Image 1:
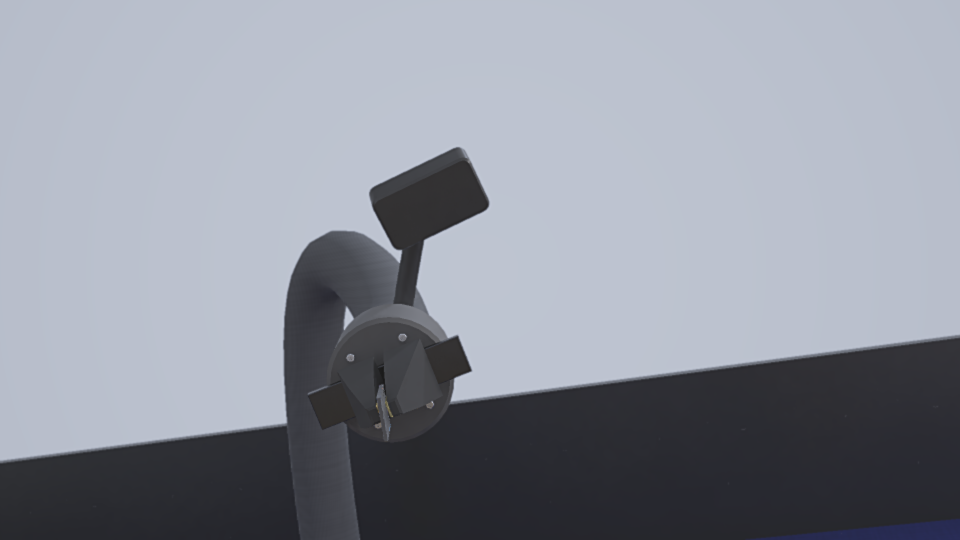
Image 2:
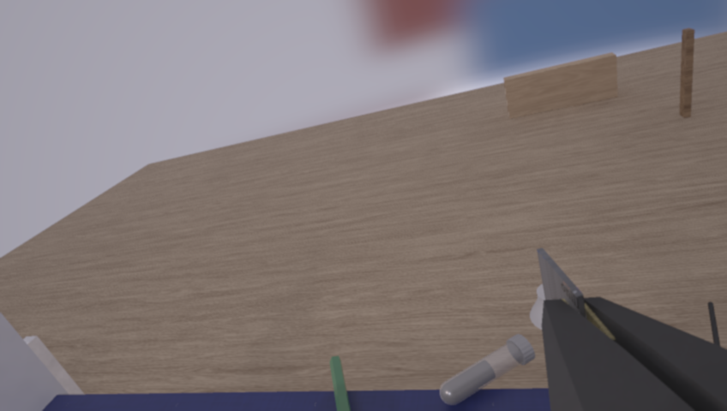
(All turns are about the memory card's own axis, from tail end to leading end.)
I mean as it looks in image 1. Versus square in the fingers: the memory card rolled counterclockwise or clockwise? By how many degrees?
12° clockwise
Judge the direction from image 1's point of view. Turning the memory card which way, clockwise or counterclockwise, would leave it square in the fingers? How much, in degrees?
12° counterclockwise
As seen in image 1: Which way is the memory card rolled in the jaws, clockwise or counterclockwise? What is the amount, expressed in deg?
12° clockwise
